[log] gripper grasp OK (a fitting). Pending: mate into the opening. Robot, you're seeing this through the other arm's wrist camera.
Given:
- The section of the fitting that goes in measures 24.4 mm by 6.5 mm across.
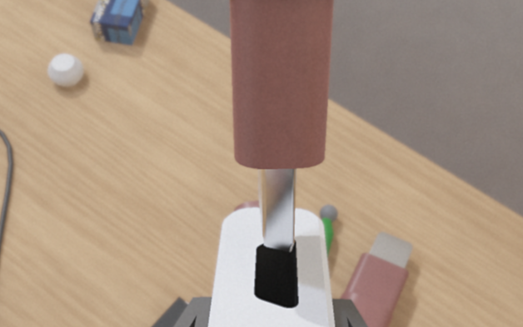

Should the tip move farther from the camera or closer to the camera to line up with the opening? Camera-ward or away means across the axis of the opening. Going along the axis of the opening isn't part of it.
closer
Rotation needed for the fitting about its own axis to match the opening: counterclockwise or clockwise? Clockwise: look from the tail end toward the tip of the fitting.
clockwise
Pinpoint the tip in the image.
x=274, y=226
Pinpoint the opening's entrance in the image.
x=276, y=270
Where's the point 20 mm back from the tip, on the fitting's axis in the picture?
x=275, y=142
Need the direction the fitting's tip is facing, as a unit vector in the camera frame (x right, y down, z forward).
[-0.01, 0.84, 0.54]
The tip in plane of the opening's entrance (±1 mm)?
no
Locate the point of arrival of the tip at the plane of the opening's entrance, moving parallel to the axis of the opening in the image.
x=274, y=257
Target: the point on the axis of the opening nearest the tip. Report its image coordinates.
x=276, y=237
